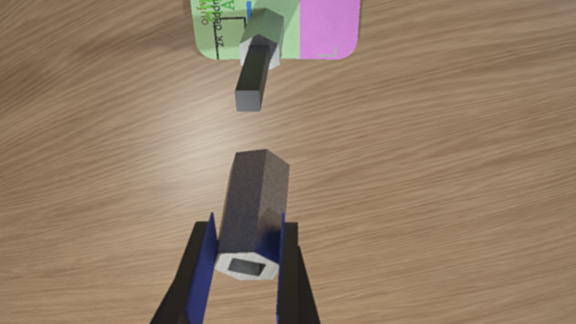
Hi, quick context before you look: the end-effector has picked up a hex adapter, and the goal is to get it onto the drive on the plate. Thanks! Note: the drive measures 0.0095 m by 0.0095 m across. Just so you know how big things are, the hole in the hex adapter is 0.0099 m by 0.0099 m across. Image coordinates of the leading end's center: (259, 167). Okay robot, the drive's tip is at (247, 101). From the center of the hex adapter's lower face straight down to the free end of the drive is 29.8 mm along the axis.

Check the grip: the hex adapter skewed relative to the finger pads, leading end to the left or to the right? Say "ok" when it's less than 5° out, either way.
ok

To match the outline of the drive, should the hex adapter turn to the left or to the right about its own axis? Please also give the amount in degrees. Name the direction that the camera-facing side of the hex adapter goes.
left, 18°

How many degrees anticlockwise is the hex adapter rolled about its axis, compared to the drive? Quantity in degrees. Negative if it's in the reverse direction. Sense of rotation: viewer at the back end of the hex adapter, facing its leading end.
-18

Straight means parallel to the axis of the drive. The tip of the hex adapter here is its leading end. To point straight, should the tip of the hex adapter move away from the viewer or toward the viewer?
away

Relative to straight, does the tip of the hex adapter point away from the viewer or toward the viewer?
toward

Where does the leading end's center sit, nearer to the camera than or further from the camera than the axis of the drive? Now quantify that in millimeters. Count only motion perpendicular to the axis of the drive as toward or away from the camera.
further, 5.5 mm

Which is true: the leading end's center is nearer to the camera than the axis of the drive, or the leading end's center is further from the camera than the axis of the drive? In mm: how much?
further, 5.5 mm

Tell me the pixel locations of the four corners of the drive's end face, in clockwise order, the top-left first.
(234, 90), (259, 90), (260, 111), (236, 111)

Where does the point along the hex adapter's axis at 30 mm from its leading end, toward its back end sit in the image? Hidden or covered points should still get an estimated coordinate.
(248, 247)

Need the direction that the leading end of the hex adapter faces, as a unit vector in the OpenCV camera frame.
[0.04, -0.80, 0.59]

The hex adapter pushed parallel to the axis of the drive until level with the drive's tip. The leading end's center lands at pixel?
(267, 117)

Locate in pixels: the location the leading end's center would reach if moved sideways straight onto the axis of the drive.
(236, 149)

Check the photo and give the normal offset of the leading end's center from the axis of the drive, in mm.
10.3 mm
